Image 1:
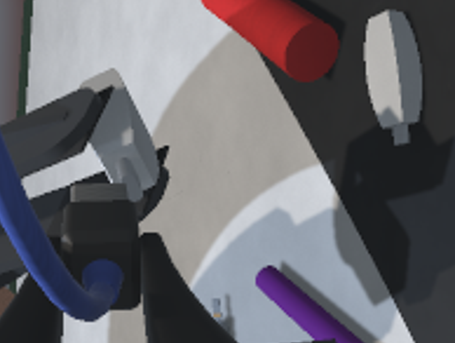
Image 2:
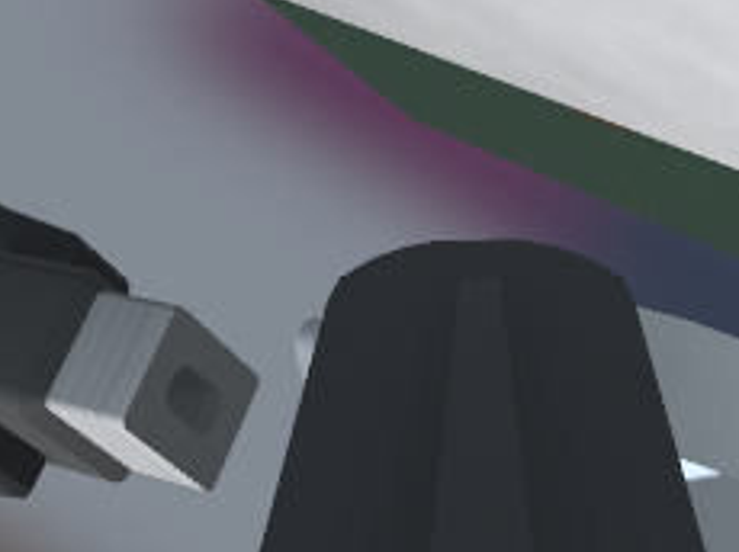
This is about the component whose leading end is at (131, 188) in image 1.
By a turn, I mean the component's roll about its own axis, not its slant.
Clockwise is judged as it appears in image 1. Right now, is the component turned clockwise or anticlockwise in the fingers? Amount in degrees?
clockwise, 15 deg
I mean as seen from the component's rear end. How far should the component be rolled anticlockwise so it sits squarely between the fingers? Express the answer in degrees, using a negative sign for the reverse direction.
-15
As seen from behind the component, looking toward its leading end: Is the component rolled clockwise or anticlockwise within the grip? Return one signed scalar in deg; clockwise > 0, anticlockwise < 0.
-15
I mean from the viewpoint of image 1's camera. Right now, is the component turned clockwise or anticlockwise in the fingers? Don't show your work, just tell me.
clockwise
